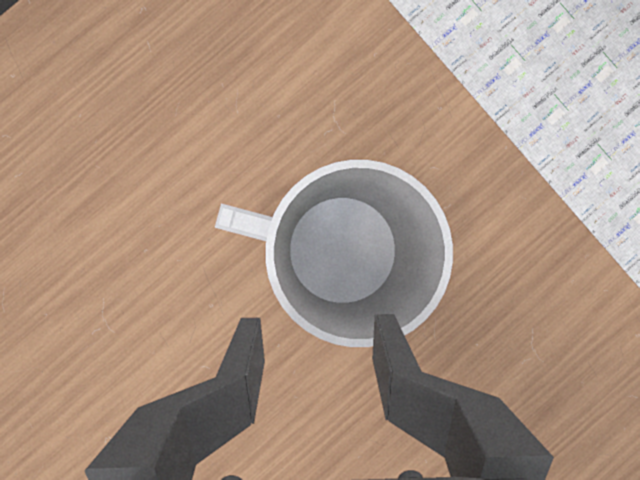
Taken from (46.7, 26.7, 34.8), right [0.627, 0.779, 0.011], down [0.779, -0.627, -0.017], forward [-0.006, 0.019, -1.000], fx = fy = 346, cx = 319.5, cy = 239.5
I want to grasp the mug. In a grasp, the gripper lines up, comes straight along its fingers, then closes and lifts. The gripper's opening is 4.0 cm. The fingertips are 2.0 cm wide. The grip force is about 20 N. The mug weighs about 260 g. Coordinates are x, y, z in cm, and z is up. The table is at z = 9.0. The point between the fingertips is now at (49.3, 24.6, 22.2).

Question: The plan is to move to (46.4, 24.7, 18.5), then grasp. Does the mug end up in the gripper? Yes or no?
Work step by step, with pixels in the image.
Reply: Open fingertips: (235, 268) and (320, 267)
Their height above the table: 9.5 cm
Way in: clear.
The fingers overlap it by 1.3 cm from their tips.
Width at the pads: 0.9 cm
Once gripped, the pads press on it about 10° from head-on.
Weight: about 260 g
Center of mass: (338, 248)
The pads can hold that.
Answer: Yes

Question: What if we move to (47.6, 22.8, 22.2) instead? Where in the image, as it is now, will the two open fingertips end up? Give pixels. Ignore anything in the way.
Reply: (192, 333) and (303, 331)

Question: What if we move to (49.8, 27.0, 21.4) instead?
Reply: (319, 304) and (422, 302)
